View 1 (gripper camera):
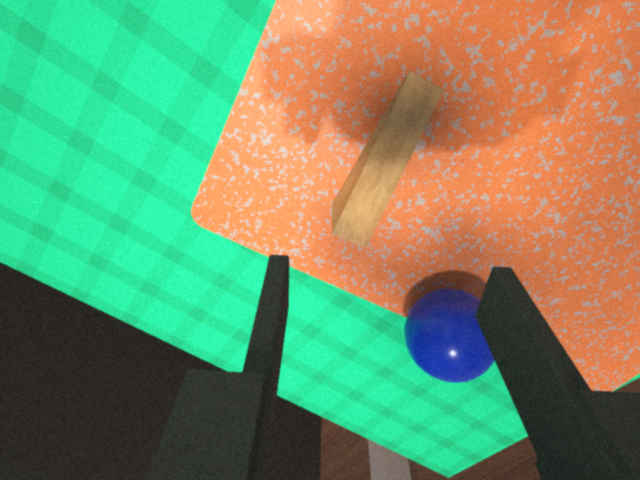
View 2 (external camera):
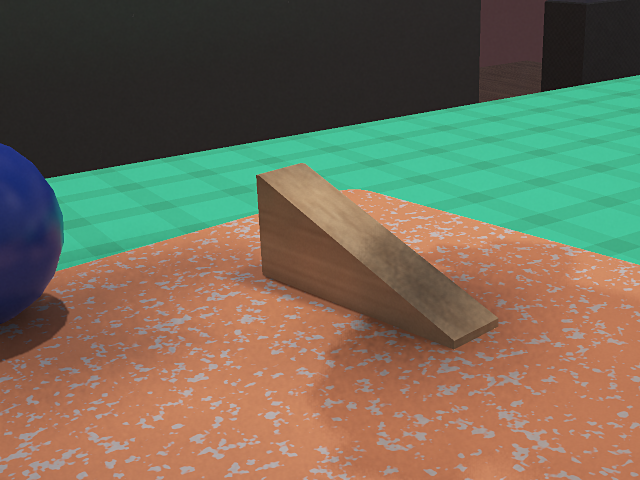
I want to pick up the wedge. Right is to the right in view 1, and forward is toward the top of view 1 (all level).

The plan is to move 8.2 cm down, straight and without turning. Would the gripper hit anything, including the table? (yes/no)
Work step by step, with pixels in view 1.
Path of the gripper's tip: (385, 284) to (367, 187)
Height above the table: 12.8 cm to 4.6 cm
Nothing is in the way.
Answer: no

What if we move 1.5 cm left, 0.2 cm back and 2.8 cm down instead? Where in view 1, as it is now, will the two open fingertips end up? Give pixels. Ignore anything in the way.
(259, 241) and (422, 250)

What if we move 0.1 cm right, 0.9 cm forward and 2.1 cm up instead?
(284, 301) and (513, 313)

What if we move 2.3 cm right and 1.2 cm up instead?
(357, 302) and (563, 313)

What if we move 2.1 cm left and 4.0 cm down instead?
(251, 222) and (404, 230)

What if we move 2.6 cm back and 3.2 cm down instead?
(298, 279) and (446, 287)

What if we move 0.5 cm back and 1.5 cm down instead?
(293, 267) and (466, 276)

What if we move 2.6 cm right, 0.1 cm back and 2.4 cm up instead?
(367, 334) and (591, 346)

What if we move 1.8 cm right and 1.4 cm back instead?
(340, 310) and (522, 320)
